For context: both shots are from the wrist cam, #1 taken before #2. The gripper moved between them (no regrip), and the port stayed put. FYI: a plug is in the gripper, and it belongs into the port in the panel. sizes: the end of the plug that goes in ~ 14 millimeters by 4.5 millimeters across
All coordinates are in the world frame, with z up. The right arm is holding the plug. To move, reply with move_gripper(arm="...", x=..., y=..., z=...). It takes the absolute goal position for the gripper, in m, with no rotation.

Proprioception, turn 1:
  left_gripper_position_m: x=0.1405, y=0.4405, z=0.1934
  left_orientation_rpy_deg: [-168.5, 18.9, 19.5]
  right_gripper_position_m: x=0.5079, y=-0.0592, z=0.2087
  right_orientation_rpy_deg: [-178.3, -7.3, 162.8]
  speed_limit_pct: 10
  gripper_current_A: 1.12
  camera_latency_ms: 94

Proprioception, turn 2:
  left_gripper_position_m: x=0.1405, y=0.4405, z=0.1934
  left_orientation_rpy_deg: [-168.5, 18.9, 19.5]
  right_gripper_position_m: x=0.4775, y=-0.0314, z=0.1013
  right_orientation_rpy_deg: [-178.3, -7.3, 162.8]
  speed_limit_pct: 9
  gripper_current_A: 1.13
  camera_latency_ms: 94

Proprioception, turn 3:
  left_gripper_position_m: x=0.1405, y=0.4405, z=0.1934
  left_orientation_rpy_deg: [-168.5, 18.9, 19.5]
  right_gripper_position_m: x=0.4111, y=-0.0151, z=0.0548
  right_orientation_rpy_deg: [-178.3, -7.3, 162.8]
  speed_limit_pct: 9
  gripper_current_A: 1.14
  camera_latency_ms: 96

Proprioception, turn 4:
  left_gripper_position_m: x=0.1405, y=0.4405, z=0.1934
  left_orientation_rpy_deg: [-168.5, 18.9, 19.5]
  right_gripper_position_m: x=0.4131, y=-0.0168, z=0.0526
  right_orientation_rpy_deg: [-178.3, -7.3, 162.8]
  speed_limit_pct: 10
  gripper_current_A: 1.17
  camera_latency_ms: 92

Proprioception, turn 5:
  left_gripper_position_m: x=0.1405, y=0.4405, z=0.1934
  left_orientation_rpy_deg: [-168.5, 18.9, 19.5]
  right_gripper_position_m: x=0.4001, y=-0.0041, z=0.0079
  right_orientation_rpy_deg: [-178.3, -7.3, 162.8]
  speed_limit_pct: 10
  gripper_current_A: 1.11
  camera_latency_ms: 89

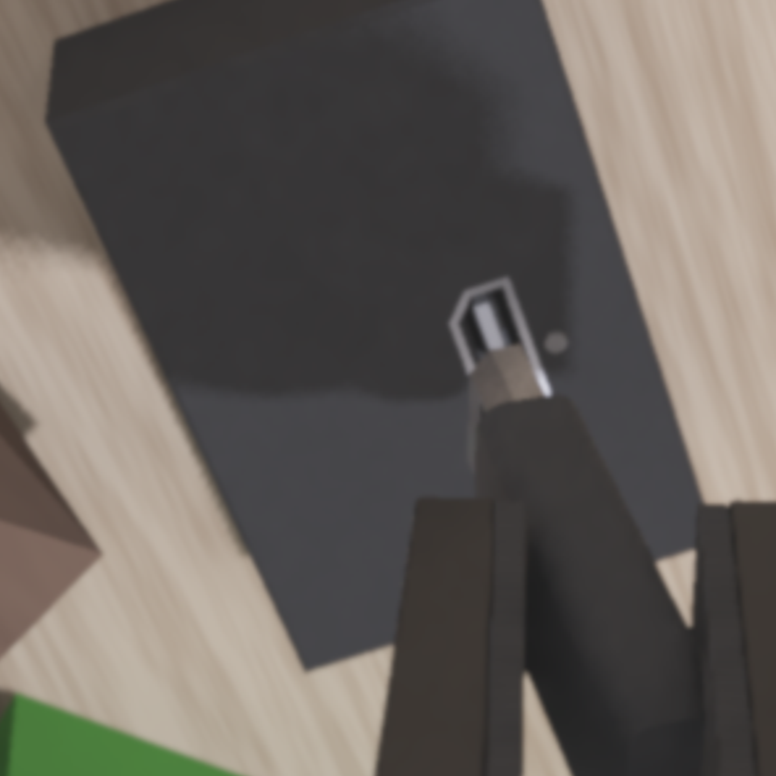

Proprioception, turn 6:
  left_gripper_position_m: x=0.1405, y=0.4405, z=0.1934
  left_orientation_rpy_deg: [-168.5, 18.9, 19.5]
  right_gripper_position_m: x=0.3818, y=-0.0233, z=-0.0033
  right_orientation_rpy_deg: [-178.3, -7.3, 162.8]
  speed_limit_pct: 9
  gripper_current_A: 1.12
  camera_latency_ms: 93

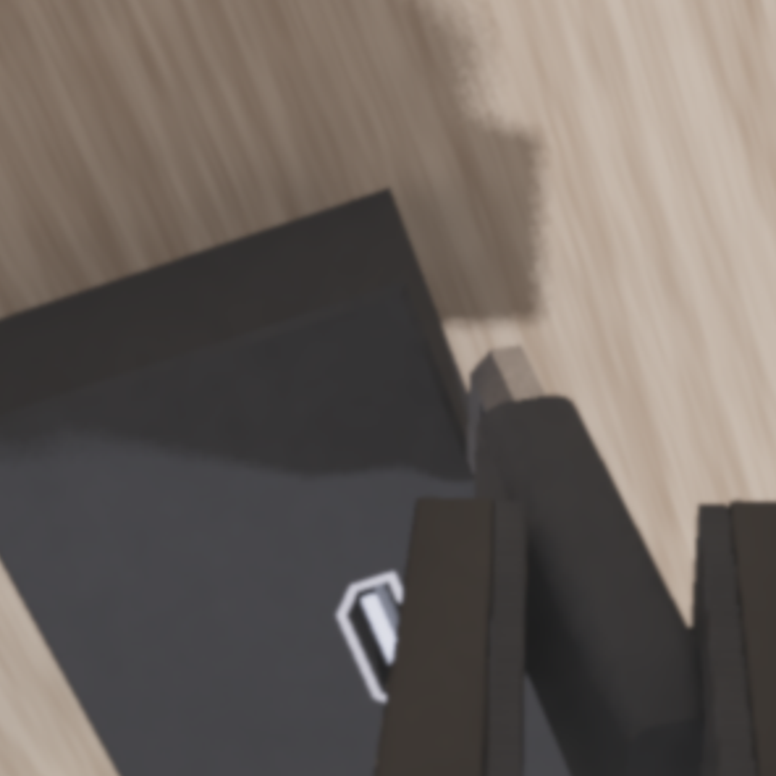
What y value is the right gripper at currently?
-0.0233
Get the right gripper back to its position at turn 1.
move_gripper(arm="right", x=0.5079, y=-0.0592, z=0.2087)
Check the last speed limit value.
9%
